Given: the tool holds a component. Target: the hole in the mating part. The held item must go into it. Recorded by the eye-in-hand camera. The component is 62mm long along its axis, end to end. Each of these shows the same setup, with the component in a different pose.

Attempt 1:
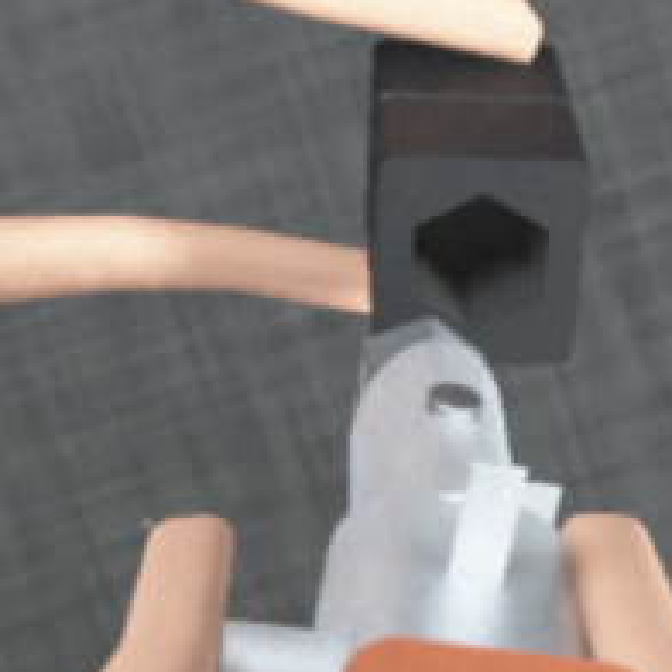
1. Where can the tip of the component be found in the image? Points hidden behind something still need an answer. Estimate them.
[418, 374]

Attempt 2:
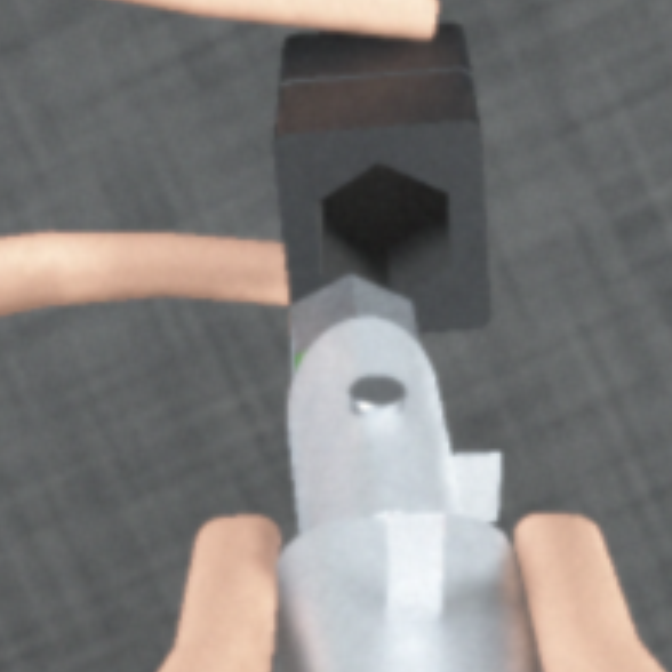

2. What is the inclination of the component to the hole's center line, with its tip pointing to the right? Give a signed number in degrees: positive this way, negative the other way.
-5

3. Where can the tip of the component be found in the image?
[350, 329]

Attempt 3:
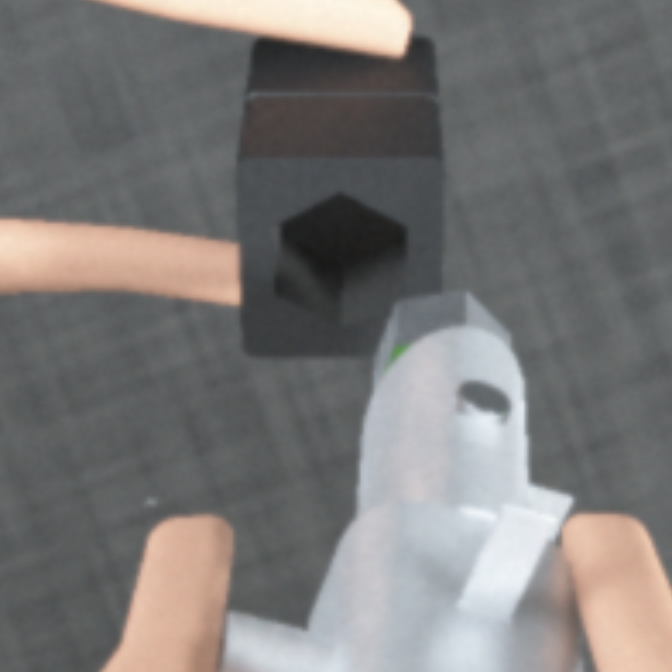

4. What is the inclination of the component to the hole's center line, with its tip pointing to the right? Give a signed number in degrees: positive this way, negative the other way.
2

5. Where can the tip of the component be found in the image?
[442, 343]

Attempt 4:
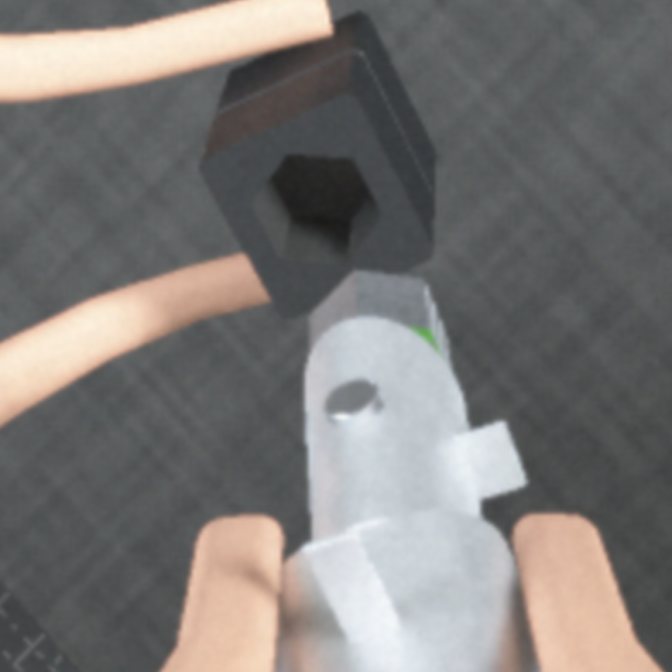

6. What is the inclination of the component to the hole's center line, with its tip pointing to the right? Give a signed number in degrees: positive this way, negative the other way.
-7

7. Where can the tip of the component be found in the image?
[377, 321]

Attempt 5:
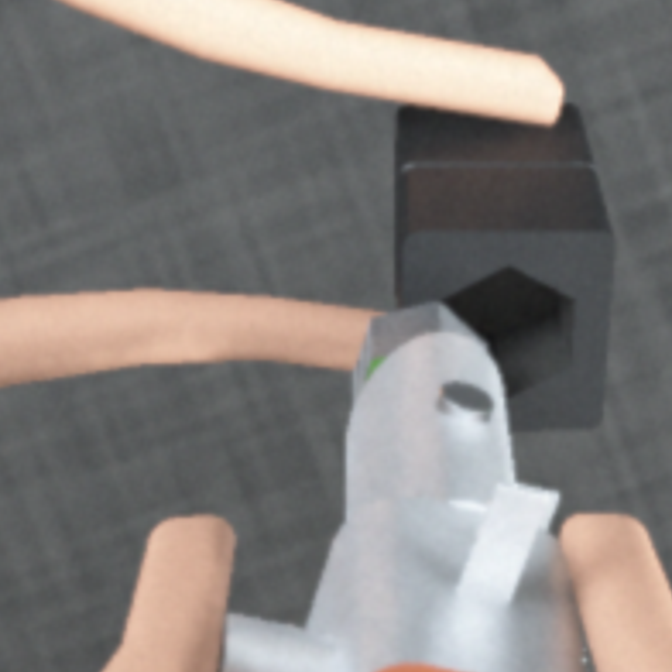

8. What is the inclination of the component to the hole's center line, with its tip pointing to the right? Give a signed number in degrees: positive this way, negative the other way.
0

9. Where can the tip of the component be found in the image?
[418, 357]

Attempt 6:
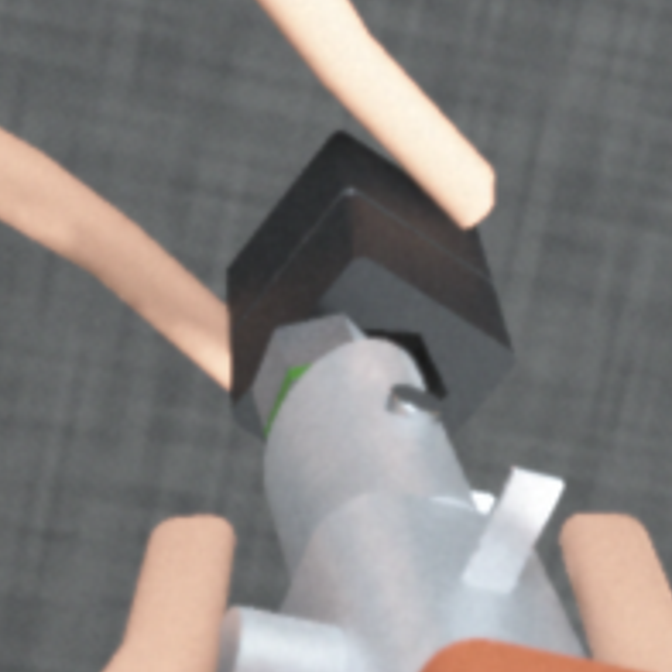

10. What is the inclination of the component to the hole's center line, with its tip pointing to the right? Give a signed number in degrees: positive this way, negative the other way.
-6

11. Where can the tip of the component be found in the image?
[318, 370]

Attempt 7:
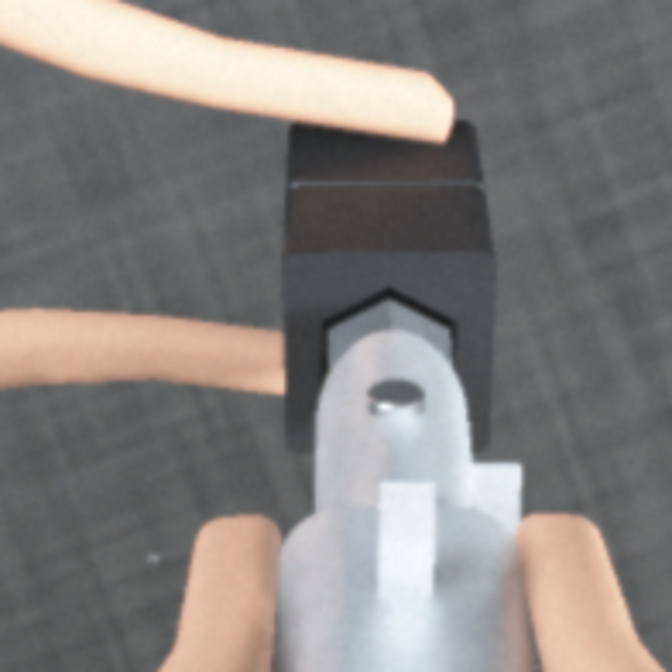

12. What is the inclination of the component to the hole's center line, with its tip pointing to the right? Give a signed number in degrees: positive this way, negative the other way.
0

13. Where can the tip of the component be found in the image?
[388, 357]

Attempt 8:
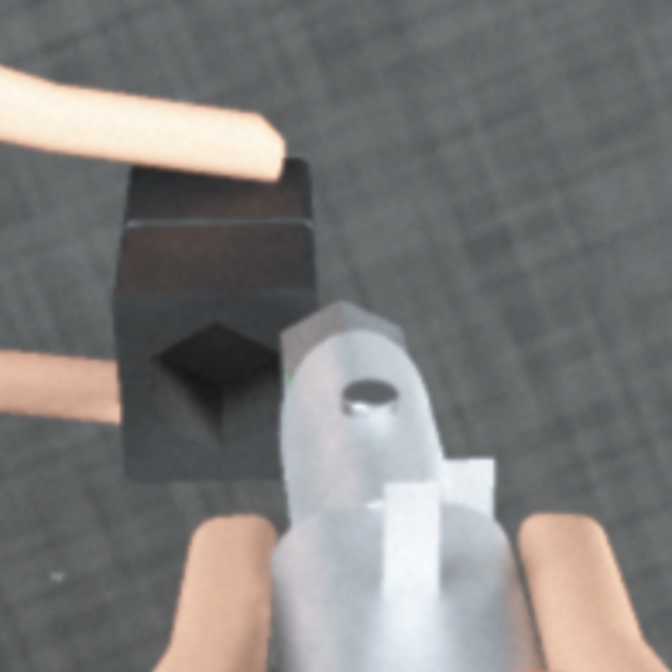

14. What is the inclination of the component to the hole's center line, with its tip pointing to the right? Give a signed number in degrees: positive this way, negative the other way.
-3

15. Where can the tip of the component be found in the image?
[340, 357]
